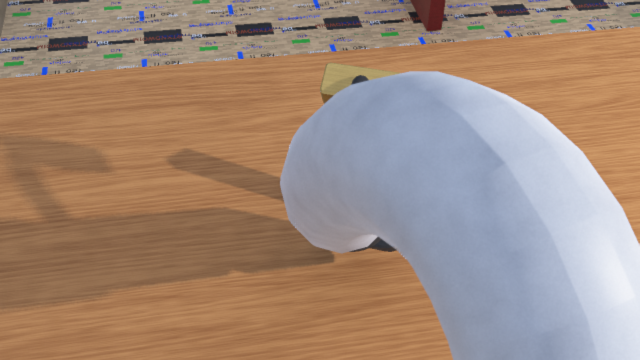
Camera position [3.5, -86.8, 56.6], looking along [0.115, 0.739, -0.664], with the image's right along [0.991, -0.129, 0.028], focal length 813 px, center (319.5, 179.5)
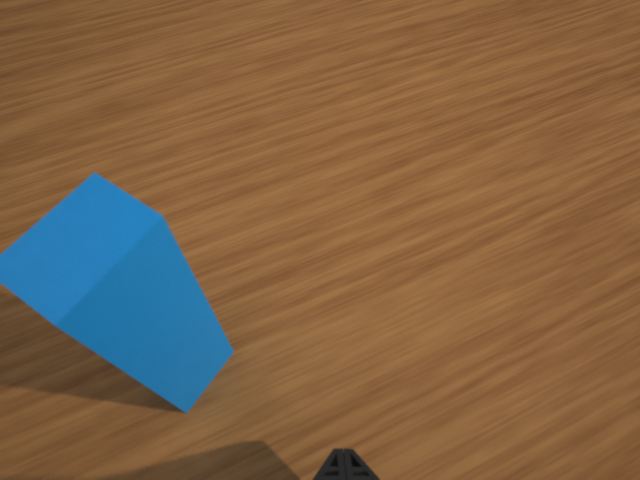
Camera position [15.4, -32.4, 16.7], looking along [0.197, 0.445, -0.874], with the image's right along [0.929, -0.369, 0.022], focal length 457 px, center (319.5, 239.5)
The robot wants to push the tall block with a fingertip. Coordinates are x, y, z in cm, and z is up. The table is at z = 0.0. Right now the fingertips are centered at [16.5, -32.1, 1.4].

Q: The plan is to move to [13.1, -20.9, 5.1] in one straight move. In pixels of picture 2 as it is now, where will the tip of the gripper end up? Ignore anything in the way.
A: [116, 147]

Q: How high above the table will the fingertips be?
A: 5.1 cm

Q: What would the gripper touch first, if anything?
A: The tall block
